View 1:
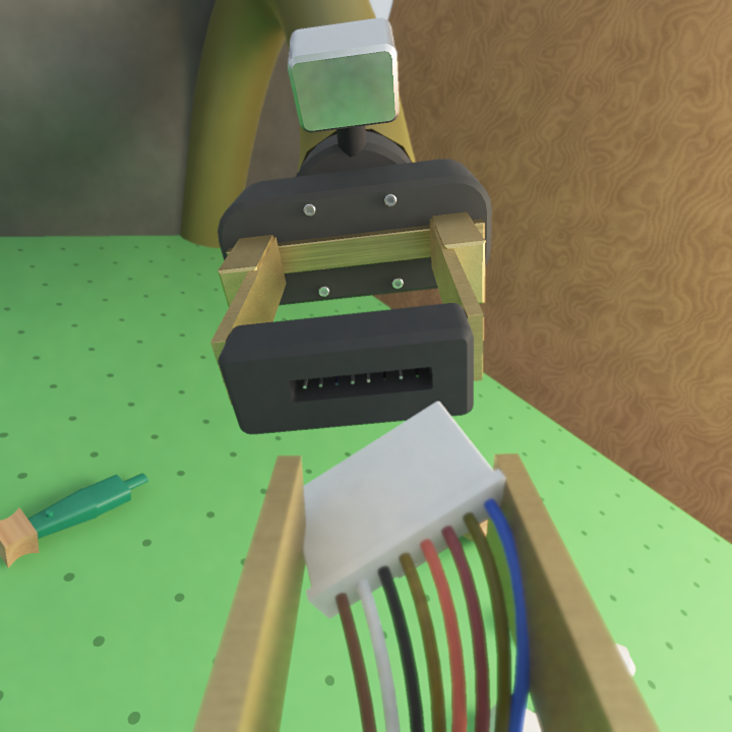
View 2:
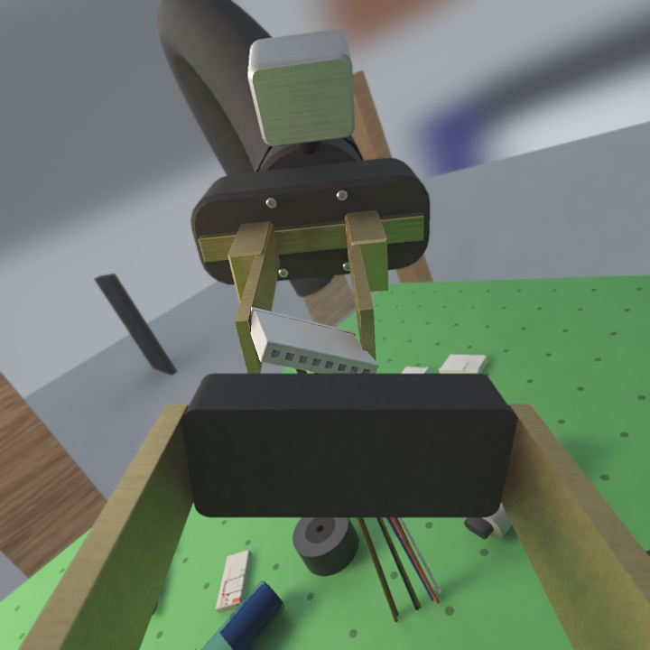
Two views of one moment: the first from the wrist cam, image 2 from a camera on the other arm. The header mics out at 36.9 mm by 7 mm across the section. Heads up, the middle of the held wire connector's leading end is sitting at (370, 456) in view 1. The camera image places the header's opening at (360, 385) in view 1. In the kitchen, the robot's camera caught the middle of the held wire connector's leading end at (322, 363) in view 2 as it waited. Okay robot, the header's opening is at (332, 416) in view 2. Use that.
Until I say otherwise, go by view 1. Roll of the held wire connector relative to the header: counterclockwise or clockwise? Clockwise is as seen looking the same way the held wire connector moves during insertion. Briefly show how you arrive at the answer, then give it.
Across its leading end, its midline runs from (297, 503) to (444, 410)
Matched to the header, that would run from (285, 482) to (450, 432)
So it's rolled about 21° counterclockwise
Answer: Counterclockwise
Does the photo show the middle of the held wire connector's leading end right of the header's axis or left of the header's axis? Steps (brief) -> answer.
Leading end at (370, 456), header at (360, 385)
Gap along the axis ≈ 26.6 mm
Pushed straight in, it lands at (369, 384)
Its miss has a component of 8.9 px right
Scale that way ≈ 3.9 px/mm
Offset = 8.9 / 3.9 = 2.3 mm
Answer: Right
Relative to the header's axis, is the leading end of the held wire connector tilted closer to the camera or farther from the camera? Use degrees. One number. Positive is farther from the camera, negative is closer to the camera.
3
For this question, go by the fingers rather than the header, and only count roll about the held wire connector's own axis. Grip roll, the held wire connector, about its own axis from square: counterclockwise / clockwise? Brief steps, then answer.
Across its leading end, its midline runs from (297, 503) to (444, 410)
Square in the fingers, that would run from (283, 474) to (450, 440)
So it's rolled about 27° counterclockwise
Answer: Counterclockwise
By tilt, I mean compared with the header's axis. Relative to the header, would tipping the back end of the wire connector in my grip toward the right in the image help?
No
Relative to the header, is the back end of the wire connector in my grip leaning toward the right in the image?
Yes
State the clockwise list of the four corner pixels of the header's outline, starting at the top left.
(287, 380), (431, 366), (433, 389), (292, 402)
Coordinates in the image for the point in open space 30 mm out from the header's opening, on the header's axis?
(359, 468)
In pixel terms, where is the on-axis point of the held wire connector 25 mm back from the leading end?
(414, 549)
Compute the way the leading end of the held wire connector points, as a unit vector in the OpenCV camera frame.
[-0.29, -0.47, 0.84]
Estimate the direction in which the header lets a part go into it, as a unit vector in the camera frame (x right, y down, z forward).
[0.00, -0.54, 0.84]
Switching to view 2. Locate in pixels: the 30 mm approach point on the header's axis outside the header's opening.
(330, 357)
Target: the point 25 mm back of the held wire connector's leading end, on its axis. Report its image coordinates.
(301, 329)
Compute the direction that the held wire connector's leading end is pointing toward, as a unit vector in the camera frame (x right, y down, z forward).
[0.29, 0.39, -0.87]
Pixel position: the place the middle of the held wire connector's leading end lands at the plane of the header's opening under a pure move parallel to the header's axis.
(322, 416)
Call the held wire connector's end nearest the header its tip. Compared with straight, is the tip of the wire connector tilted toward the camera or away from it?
The tip is tilted 2° away from the camera.
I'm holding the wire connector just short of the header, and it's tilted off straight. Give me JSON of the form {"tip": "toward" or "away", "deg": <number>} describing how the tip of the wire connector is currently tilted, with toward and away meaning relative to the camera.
{"tip": "away", "deg": 2}
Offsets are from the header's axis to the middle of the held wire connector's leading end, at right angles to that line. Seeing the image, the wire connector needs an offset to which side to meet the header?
The right
